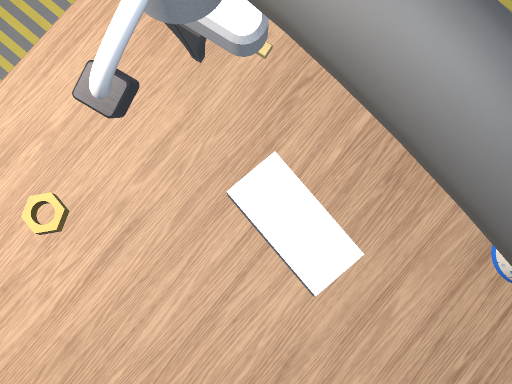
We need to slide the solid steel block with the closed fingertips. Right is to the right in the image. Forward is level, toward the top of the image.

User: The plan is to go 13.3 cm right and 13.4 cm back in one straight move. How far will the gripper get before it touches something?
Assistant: All the way
